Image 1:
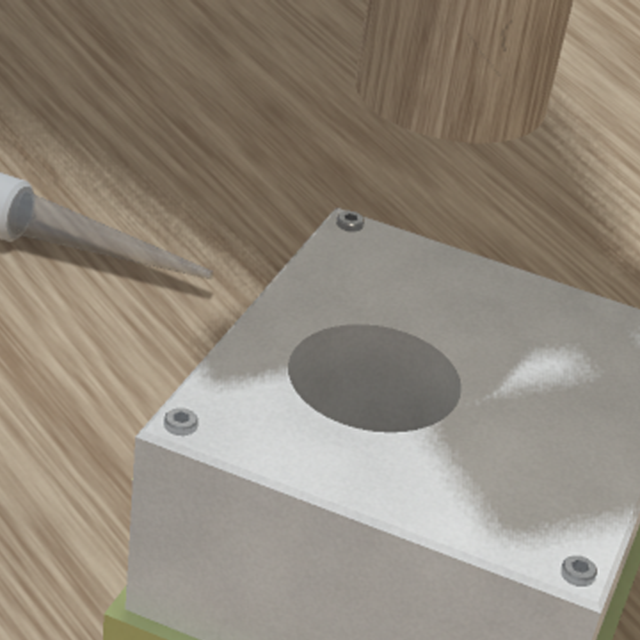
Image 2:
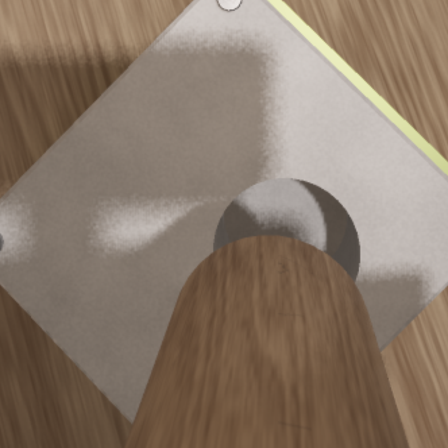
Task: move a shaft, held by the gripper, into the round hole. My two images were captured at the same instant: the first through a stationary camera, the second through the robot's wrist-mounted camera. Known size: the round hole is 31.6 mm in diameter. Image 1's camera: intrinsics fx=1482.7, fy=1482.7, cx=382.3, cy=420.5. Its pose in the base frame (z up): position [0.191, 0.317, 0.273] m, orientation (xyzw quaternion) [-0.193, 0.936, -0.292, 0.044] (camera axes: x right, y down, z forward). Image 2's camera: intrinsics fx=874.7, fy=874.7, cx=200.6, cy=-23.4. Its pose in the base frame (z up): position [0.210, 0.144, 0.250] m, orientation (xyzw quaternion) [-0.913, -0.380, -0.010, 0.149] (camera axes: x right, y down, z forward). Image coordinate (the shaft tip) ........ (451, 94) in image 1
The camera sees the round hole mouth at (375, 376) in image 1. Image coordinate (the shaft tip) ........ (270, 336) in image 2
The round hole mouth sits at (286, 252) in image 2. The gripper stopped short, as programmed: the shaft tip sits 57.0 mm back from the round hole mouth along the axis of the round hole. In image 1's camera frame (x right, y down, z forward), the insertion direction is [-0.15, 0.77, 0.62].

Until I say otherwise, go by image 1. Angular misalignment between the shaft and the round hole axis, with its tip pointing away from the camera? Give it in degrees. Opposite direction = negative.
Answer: 0
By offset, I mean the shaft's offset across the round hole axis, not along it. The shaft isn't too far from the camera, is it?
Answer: No, it isn't.
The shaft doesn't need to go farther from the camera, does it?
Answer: Yes, it does.
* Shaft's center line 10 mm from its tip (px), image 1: (462, 34)
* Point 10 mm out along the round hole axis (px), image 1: (383, 331)
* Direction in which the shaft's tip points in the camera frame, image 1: [-0.15, 0.77, 0.62]
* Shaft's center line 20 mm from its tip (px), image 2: (269, 393)
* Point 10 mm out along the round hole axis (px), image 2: (286, 265)
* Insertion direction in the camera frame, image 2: [0.09, 0.05, 1.00]
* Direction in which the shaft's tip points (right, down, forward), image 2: [0.09, 0.05, 1.00]
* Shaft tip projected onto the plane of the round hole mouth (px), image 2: (273, 240)
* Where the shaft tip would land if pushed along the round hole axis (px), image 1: (394, 382)
